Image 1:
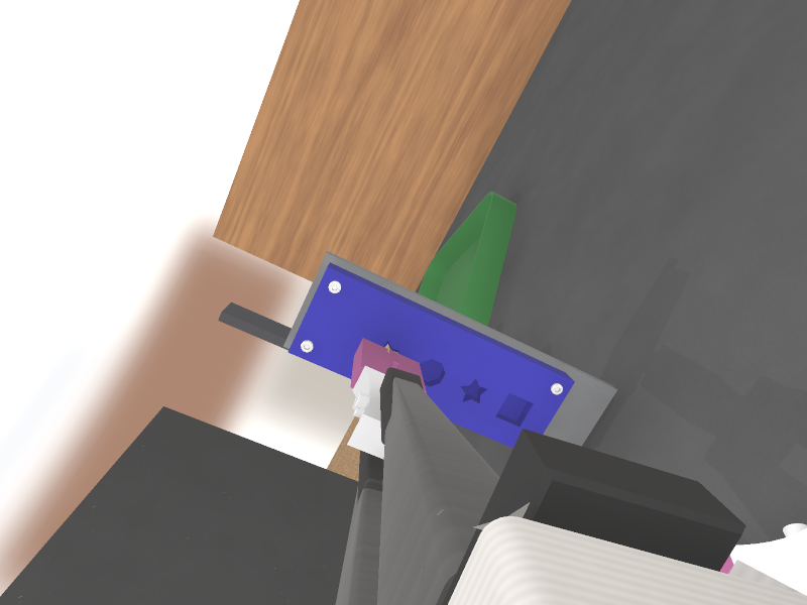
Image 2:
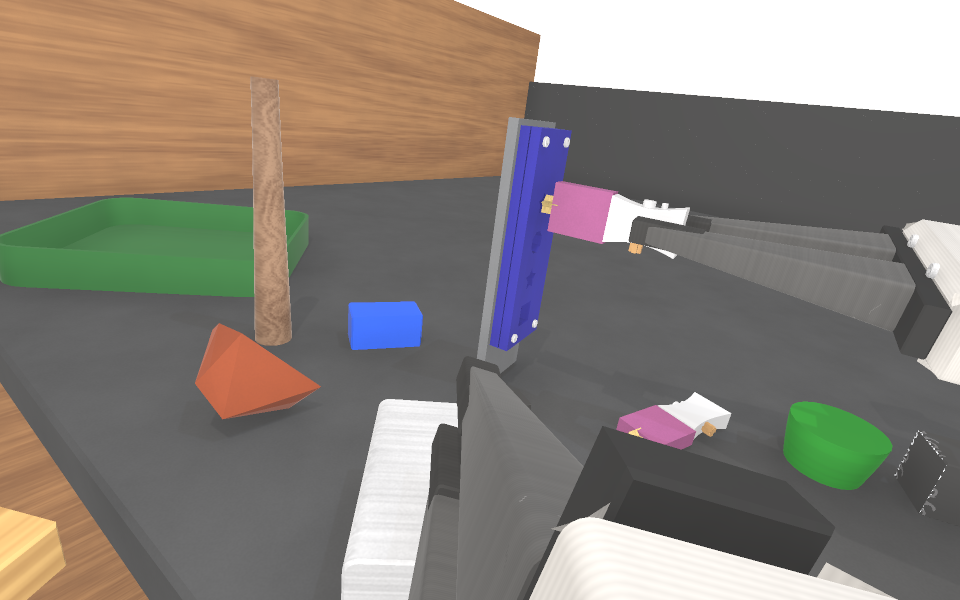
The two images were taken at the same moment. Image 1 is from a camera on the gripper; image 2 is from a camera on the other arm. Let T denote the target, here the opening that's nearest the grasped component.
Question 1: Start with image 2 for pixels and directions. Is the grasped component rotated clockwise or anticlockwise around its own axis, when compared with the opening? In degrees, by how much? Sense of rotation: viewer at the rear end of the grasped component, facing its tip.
0°

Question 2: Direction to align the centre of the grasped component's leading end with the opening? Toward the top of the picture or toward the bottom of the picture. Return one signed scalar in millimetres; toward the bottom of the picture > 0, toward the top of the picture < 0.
0.0
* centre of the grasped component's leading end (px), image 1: (386, 354)
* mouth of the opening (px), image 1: (386, 353)
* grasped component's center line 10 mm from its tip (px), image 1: (387, 364)
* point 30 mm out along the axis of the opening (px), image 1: (388, 387)
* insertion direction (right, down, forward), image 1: [-0.06, -0.25, 0.97]
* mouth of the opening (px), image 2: (543, 203)
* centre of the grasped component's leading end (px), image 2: (544, 203)
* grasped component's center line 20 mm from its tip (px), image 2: (584, 212)
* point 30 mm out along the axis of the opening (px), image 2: (604, 216)
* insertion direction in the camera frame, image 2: [-0.85, -0.28, 0.44]
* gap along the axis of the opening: 0.8 mm
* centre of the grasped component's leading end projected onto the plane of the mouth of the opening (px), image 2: (543, 203)
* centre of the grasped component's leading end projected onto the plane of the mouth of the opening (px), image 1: (386, 353)

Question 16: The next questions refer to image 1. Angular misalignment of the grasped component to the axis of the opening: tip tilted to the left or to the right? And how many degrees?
0°
